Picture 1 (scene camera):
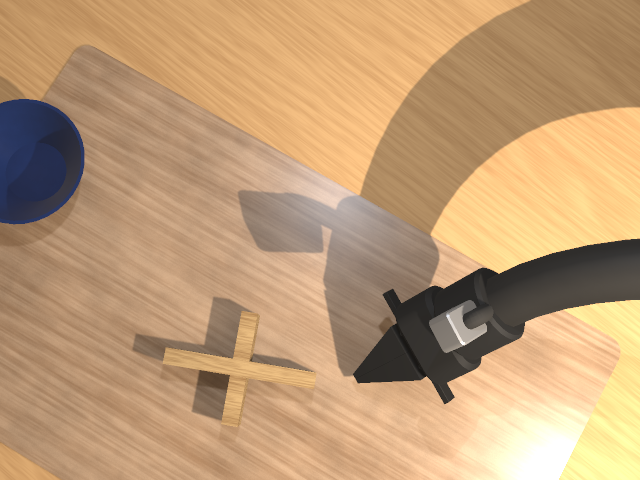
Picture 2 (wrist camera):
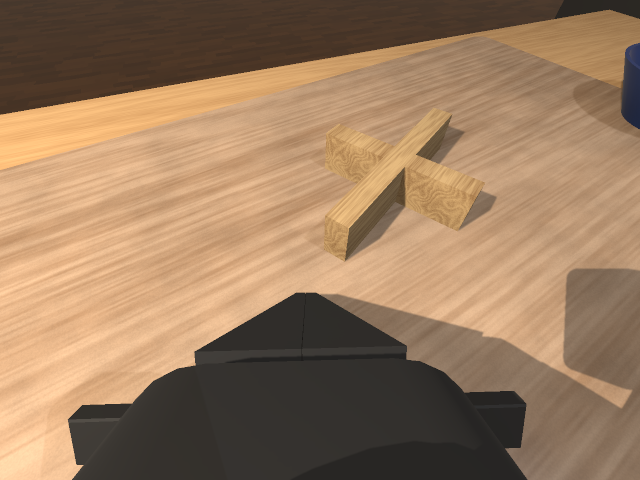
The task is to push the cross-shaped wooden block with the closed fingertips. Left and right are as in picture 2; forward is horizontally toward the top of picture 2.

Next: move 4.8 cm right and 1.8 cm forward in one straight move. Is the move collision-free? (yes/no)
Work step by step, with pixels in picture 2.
Path of the gripper's tip: [306, 305] to [393, 277]
Height above the table: 1.1 cm to 1.1 cm
Nothing is in the way.
Answer: yes

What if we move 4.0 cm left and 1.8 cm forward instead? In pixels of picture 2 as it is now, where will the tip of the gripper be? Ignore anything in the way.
[233, 275]

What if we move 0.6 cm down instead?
[306, 311]
